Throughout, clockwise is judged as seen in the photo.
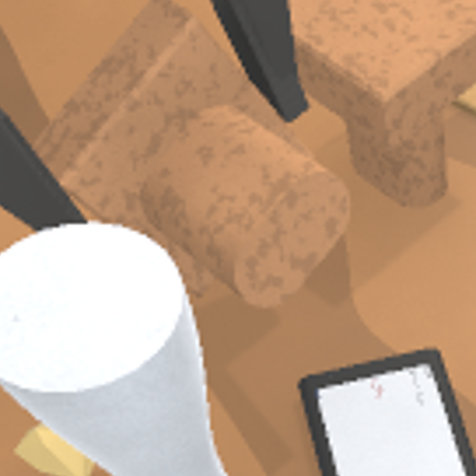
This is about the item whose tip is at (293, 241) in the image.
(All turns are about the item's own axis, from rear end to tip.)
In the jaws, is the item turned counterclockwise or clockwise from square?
counterclockwise
